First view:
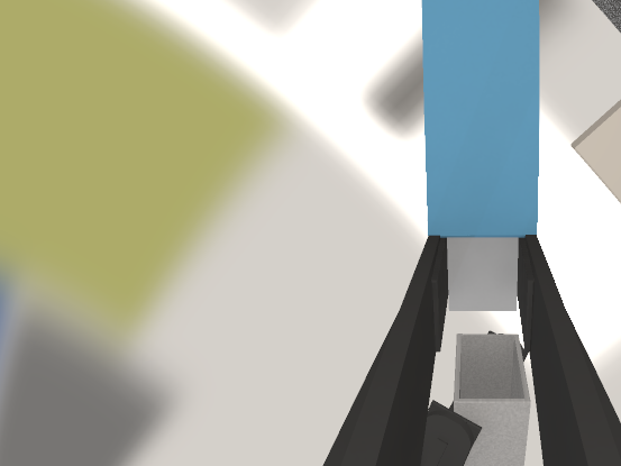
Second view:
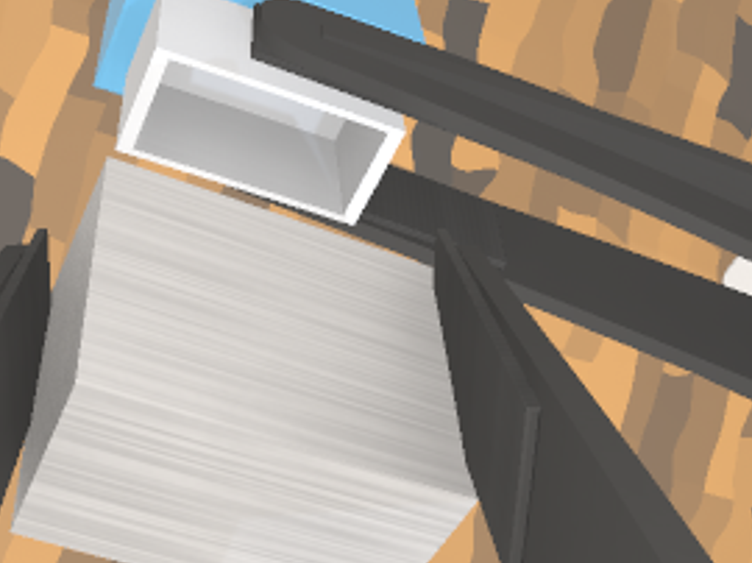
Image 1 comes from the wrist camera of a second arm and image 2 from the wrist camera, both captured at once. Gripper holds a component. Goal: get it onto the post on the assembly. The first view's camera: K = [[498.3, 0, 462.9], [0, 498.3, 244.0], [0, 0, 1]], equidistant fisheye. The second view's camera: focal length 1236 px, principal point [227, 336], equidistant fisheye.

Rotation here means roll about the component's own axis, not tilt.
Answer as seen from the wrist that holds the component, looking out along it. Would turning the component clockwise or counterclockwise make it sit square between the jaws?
counterclockwise
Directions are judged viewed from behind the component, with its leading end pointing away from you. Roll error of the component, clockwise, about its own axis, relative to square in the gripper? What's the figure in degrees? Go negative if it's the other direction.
+22.7
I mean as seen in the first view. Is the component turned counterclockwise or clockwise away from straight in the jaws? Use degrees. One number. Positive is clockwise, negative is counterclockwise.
-22.7
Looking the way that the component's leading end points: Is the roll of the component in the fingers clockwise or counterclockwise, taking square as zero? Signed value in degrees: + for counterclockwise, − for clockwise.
-22.7
